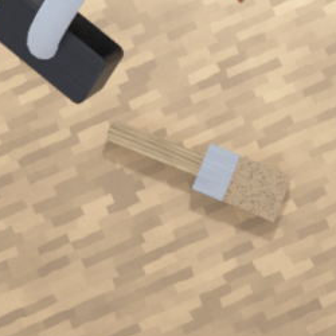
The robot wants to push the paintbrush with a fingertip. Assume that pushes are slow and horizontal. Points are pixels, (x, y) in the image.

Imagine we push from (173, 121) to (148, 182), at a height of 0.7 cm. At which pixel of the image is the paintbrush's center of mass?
(207, 169)

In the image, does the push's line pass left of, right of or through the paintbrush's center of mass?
Left of it

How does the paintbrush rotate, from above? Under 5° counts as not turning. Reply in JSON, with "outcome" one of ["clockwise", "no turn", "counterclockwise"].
{"outcome": "counterclockwise"}
